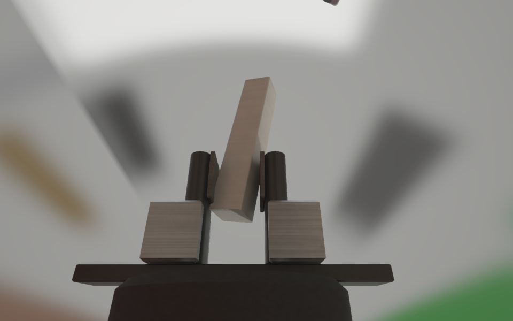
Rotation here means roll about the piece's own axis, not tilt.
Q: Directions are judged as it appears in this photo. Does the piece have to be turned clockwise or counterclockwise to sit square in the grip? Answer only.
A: Clockwise
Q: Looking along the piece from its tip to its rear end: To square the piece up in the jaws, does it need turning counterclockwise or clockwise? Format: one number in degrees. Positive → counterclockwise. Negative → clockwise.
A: 19.4
